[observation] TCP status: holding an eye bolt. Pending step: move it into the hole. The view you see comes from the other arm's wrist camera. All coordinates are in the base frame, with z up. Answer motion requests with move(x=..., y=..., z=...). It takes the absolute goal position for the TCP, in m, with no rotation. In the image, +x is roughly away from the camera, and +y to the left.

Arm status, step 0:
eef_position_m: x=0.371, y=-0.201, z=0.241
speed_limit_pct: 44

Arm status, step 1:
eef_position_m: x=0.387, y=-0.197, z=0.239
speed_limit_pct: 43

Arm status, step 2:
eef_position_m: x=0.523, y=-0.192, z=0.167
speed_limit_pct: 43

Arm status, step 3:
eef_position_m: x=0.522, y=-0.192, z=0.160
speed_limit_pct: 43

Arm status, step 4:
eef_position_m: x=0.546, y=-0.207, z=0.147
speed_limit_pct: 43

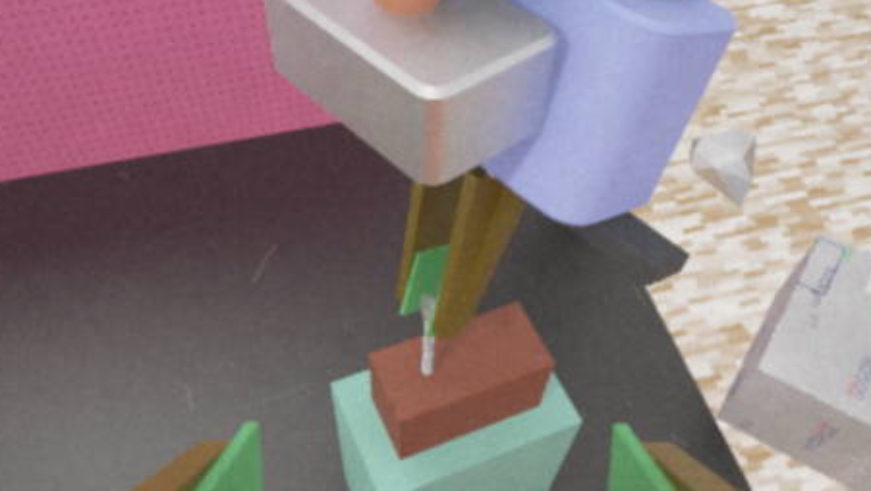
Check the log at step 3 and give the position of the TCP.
x=0.522, y=-0.192, z=0.160

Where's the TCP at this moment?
x=0.546, y=-0.207, z=0.147
